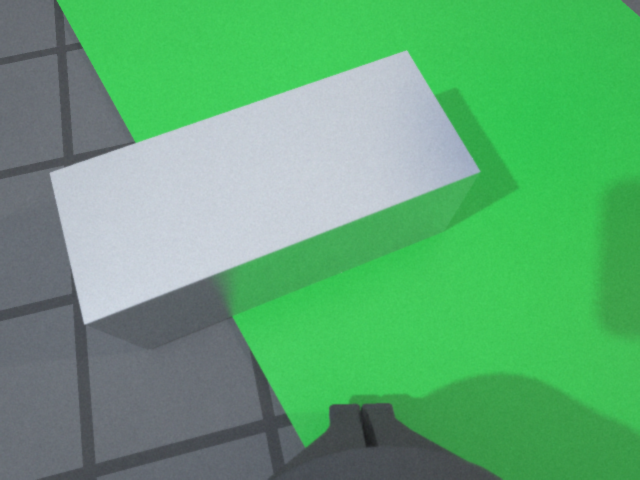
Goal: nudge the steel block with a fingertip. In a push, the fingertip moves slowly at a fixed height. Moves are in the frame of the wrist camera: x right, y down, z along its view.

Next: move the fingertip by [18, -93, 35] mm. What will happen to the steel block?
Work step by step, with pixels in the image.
The push goes from [360, 429] to [400, 145].
In the image, it goes mostly up.
The center of mass is at [272, 206]. Projected to the push's height, it's at [276, 224].
The push's line passes right of the center of mass.
Pushing up, right of the center of mass, turns it counterclockwise.
Answer: It slides, and turns counterclockwise by about 25° (seen from above).

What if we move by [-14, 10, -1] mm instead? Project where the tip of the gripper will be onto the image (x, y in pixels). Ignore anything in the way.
[314, 463]

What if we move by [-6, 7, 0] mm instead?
[341, 452]

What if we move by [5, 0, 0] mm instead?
[376, 430]

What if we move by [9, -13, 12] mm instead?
[383, 375]
